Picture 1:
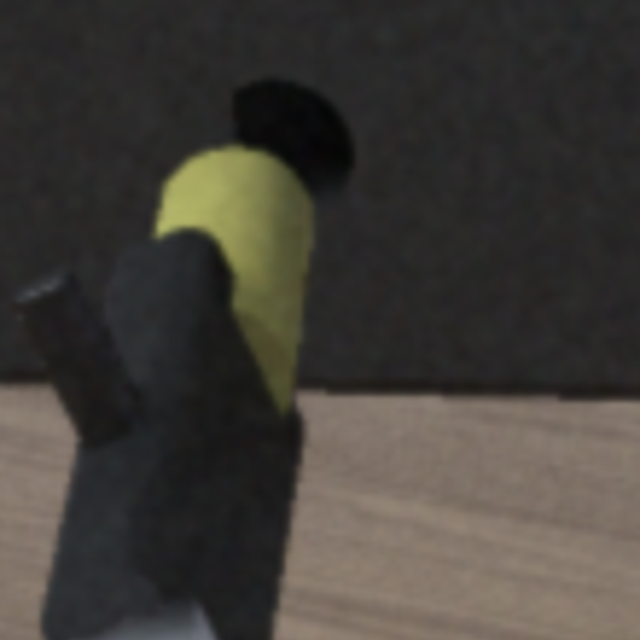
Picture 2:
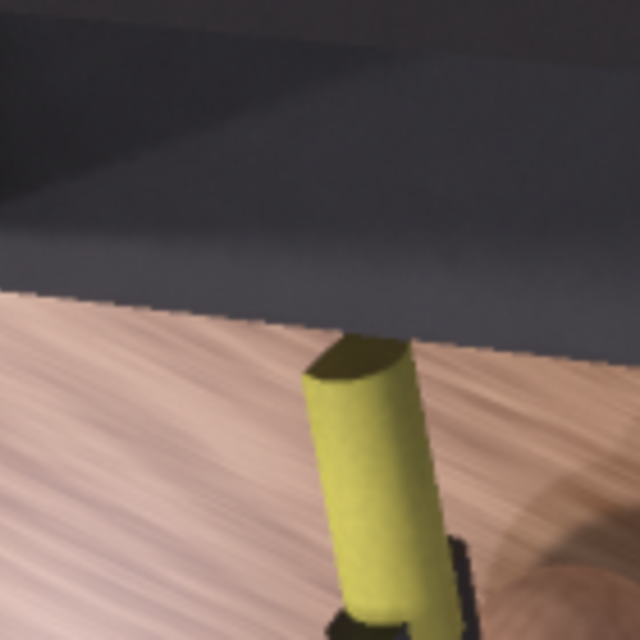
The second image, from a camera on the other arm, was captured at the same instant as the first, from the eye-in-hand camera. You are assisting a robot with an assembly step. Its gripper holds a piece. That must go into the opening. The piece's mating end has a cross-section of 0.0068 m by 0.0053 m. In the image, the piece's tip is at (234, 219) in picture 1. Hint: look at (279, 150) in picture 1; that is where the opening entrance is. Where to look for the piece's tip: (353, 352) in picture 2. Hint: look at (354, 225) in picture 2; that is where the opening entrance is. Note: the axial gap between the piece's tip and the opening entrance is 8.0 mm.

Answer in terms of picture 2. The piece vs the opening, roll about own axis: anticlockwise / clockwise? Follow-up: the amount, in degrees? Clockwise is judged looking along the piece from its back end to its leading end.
anticlockwise, 21°

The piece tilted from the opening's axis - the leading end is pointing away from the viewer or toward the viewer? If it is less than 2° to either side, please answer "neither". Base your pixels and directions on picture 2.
away

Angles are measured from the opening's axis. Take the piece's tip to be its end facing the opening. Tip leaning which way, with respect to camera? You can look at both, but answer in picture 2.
Away from the camera.

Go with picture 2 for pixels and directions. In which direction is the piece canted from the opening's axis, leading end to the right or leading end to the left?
left

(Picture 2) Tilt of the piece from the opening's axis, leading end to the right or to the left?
left

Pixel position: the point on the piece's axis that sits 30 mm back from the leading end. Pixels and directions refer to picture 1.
(179, 520)

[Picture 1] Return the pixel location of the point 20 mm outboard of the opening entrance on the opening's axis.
(158, 334)

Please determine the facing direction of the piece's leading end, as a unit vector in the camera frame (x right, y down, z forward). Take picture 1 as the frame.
[-0.13, -0.24, 0.96]

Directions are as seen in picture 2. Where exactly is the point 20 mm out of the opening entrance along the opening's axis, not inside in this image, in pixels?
(352, 537)

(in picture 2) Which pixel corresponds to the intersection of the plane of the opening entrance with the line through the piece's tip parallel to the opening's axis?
(354, 225)

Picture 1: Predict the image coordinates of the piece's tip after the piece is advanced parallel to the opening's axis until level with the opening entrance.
(279, 151)
